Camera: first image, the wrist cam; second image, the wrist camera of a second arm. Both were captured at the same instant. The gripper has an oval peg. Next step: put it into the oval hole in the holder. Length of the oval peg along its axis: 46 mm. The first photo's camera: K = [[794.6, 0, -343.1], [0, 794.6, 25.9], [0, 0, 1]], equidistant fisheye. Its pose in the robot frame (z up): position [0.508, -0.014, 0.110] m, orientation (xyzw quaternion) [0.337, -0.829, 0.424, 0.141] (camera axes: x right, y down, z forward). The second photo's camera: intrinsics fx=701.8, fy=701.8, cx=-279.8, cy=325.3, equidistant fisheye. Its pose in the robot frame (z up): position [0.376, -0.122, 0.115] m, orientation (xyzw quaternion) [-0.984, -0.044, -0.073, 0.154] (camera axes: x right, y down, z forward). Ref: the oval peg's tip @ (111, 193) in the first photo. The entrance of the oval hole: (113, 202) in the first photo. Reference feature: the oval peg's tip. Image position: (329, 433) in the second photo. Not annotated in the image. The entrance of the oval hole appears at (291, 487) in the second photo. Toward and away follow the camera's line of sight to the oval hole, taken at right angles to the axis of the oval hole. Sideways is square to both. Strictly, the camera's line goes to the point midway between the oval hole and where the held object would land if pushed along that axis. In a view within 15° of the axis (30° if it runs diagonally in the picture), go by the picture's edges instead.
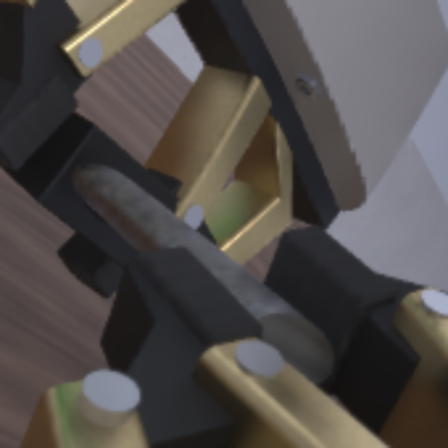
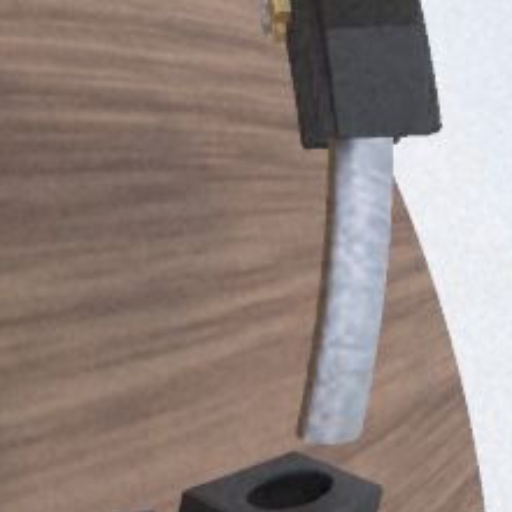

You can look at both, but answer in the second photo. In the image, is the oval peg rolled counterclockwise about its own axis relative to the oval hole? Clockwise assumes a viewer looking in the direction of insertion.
yes
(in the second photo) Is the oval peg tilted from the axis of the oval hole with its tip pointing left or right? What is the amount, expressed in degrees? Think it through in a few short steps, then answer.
Tip at (329, 433)
30 mm back along its center line: (361, 157)
If it were straight, that would be at (355, 153)
The difference has a component of 7.3 px right
At about 8.33 px/mm, that's 7.3 / 8.33 = 0.9 mm
Its back end leans asin(0.9 / 30) = 2° that way, so its tip points left
=> 2° left
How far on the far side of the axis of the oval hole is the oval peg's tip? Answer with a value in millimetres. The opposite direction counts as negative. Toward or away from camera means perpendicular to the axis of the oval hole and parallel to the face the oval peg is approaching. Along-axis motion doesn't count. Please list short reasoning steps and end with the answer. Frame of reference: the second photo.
The second photo: tip at (329, 433), oval hole at (291, 487)
The first photo: tip at (111, 193), oval hole at (113, 202)
Let g be the gap along the axis, d the offset away from the second photo's camera, and s the offset to the right in the second photo
s ≈ 3.1 mm
In the second photo it looks 6.7 mm out along the axis: 0.94 g + 0.35 d - 0.01 s = 6.7
In the first photo it looks -1.0 mm out along the axis: 0.63 g - 0.7 d - 0.34 s = -1.0
Solving: g = 5.4 mm, d = 4.8 mm
=> 4.8
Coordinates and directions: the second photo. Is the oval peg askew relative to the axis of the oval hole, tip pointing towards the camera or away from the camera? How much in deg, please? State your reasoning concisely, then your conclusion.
If it were straight, the oval peg would be seen about 74° from end-on
It's seen about 79° from end-on
Its back end leans 79 - 74 = 5° away from the camera, so its tip points towards the camera
=> 5° towards
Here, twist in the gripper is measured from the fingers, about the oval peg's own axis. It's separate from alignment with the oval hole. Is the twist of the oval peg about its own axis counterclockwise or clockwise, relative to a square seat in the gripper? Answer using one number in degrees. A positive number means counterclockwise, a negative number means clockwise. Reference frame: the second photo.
-29
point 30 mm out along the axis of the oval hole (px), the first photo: (223, 292)
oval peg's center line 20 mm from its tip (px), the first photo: (175, 248)
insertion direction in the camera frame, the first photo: [0.02, -0.19, 0.98]
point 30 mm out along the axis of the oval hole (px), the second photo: (327, 202)
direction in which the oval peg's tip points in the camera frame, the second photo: [-0.06, 0.99, 0.15]
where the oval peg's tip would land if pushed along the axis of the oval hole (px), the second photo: (319, 478)
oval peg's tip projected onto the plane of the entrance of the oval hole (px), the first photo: (94, 180)
